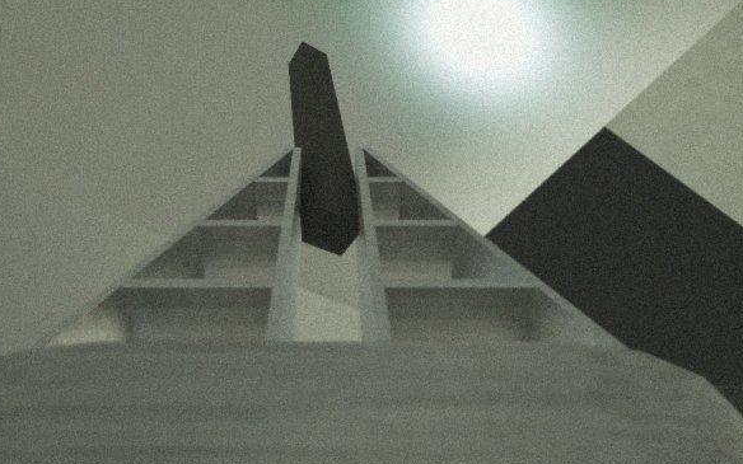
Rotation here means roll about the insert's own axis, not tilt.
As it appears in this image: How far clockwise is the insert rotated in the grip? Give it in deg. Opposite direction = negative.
32
